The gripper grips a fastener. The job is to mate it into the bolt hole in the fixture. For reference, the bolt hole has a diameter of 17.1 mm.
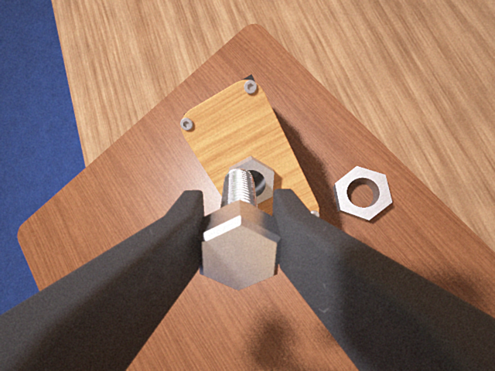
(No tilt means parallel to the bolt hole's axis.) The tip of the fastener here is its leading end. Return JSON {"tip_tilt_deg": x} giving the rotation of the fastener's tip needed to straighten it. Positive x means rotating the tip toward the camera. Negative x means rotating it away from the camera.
{"tip_tilt_deg": -4}
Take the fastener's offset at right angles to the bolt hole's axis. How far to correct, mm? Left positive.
-6.4 mm
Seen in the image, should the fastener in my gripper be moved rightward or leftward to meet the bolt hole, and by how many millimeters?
Rightward, 6.4 mm
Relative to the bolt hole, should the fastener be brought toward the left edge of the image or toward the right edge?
It should be brought toward the right edge.
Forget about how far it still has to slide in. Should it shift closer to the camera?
No
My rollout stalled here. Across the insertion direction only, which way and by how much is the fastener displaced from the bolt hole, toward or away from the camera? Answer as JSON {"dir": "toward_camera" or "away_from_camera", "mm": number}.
{"dir": "toward_camera", "mm": 6.2}
